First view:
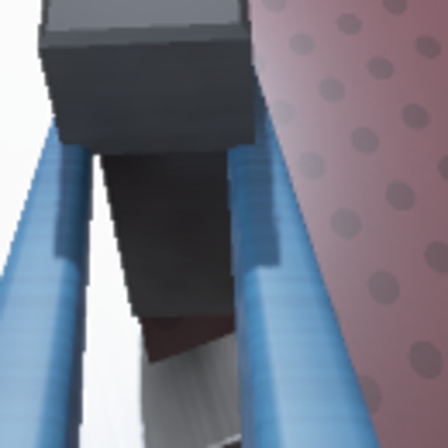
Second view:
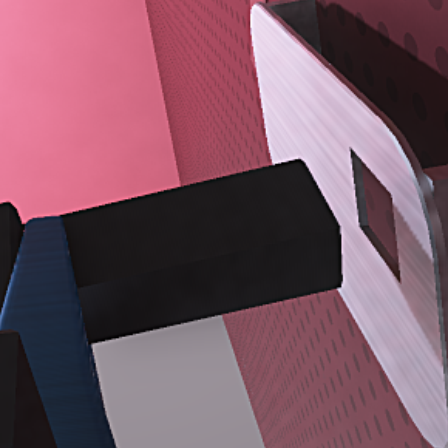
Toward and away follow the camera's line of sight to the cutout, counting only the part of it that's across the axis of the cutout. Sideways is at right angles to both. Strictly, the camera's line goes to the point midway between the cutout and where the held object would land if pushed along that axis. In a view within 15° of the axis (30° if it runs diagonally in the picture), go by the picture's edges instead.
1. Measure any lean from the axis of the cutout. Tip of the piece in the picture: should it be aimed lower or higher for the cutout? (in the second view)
lower

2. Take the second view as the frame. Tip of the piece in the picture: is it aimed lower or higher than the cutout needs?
higher

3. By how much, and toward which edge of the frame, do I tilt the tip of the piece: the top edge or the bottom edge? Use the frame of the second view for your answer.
3° toward the bottom edge
